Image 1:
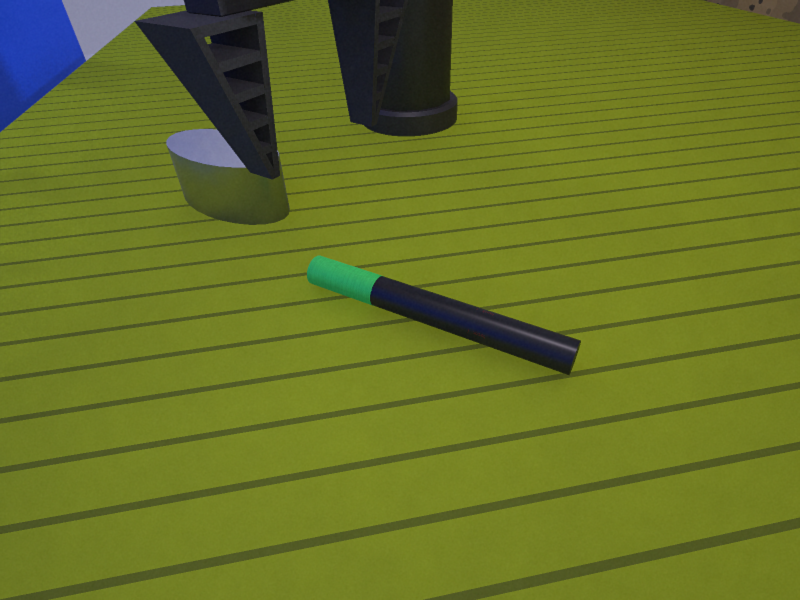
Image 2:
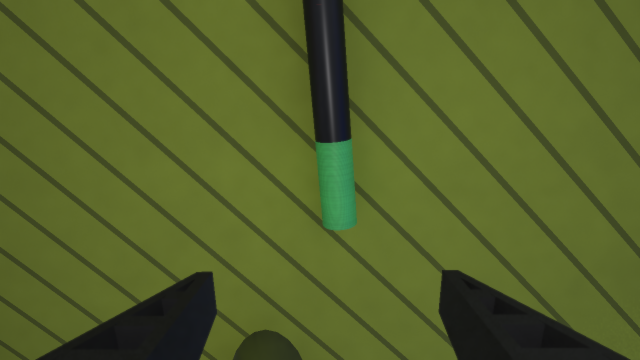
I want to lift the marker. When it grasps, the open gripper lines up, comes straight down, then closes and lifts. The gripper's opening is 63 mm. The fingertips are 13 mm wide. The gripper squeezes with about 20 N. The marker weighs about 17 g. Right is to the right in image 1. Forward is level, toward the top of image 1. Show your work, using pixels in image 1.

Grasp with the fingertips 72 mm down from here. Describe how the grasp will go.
Open fingertips: (296, 304) and (370, 246)
Their height above the table: 5 mm
Way in: clear.
The fingers overlap it by 11 mm from their tips.
Width at the pads: 15 mm
Once gripped, the pads press on it head-on.
Weight: about 17 g
Center of mass: (429, 308), 61 mm horizontally from the middle of where it's gripped
The pads can hold that.
Answer: It's held firmly, and lifts cleanly.
